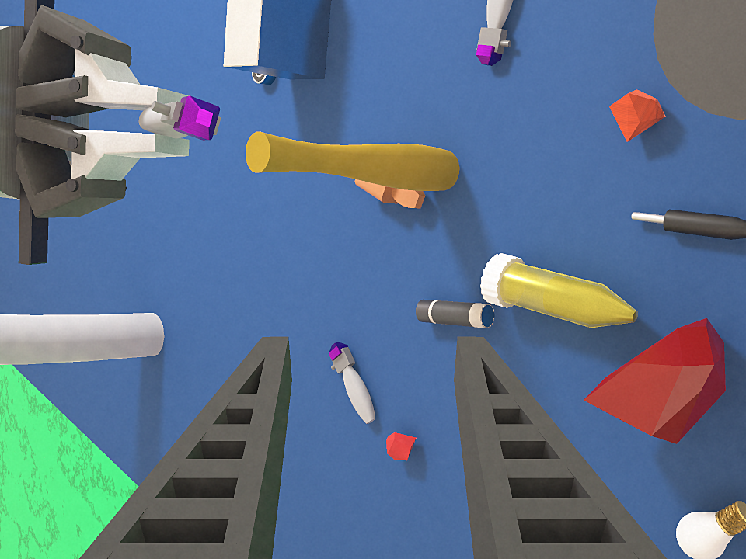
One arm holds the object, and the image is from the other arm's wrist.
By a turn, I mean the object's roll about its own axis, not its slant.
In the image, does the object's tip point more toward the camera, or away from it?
Toward
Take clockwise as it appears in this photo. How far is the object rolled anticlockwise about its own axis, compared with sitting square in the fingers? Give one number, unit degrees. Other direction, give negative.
-13
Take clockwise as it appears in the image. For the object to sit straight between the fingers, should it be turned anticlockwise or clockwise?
Anticlockwise
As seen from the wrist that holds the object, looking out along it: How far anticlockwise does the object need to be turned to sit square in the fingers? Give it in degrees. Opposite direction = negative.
-13
